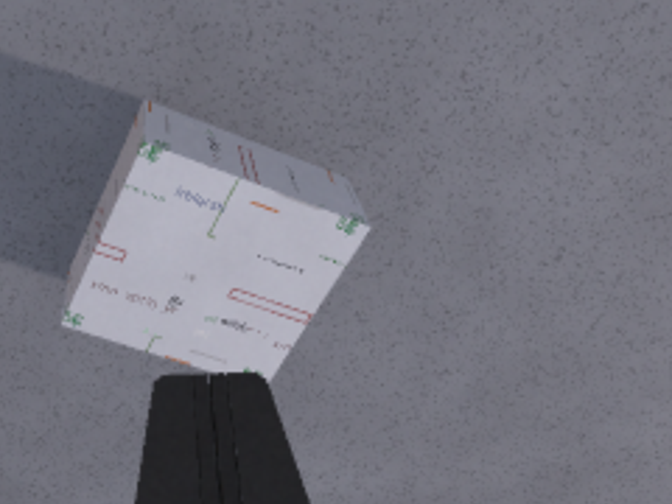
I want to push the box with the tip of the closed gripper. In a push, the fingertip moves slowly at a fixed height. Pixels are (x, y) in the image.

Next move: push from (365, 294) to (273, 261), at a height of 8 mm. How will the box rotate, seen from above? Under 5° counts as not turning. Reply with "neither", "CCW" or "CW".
neither
